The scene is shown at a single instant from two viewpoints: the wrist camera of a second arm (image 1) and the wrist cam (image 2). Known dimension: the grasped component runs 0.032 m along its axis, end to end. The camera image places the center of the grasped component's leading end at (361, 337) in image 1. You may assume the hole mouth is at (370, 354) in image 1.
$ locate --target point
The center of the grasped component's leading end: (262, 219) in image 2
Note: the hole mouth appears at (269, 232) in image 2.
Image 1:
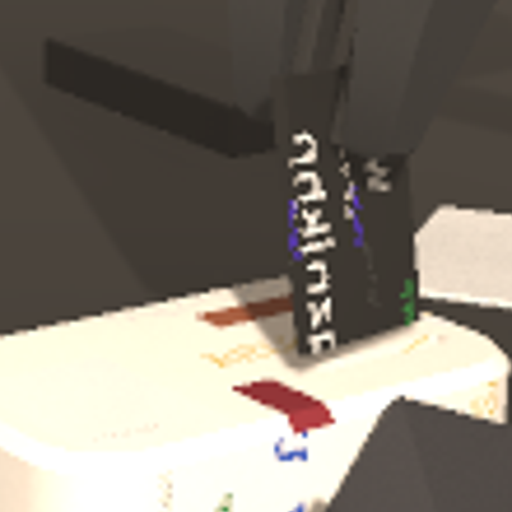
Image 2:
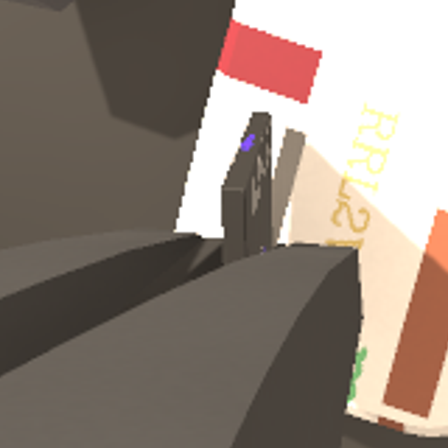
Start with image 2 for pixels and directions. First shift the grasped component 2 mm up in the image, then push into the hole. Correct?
Not yet. That move goes the wrong way. Tilt the grasped component's tail end 13° left and 5° up in the image, pivoting on its leading end. Twist it 15° clockwise, as seen from its tail end. Move the grasped component 2 mm down in the image. Then push it straight in.
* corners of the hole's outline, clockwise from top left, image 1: (285, 371), (437, 333), (451, 339), (299, 377)
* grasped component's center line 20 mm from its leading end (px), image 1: (345, 170)
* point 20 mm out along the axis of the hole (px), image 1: (379, 194)
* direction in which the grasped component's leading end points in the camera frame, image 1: [0.10, 0.98, 0.19]
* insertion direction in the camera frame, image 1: [-0.05, 0.93, 0.37]
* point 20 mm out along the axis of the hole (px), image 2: (211, 275)
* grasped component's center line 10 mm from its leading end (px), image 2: (256, 247)
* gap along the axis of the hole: 3 mm
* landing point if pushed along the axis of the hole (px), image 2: (269, 214)
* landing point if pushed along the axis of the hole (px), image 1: (360, 359)

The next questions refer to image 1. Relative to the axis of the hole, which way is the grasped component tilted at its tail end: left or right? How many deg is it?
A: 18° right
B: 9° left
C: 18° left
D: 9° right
B
